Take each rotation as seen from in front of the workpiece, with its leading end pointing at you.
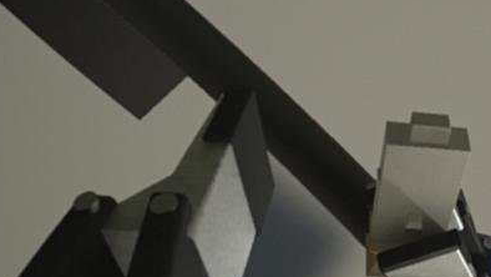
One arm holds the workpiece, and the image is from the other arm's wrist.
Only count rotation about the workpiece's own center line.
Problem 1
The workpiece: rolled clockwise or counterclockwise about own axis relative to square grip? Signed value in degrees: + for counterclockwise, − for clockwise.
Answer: -11
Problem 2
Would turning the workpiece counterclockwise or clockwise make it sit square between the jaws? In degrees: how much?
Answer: 11° counterclockwise
